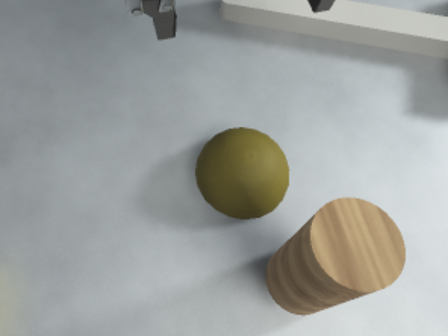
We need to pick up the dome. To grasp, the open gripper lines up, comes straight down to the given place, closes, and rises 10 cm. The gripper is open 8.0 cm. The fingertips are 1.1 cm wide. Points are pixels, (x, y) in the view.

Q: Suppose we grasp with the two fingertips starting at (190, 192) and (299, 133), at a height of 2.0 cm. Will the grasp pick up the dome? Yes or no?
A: No
